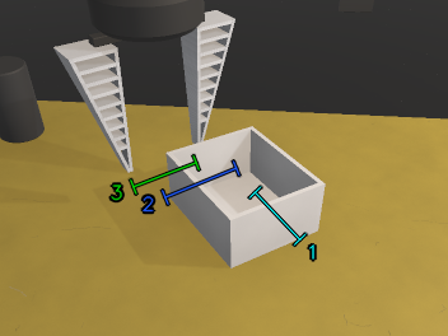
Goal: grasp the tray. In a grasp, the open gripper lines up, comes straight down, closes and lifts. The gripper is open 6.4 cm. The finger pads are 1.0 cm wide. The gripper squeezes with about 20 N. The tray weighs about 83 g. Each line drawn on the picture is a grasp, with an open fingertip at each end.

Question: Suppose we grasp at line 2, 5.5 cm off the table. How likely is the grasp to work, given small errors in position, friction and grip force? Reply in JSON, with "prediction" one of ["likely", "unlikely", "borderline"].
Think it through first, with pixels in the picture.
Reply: Open fingertips: (165, 197) and (236, 168)
Way in: clear.
Between the pads: nothing. They close 0.7 cm short of it.
Answer: {"prediction": "unlikely"}
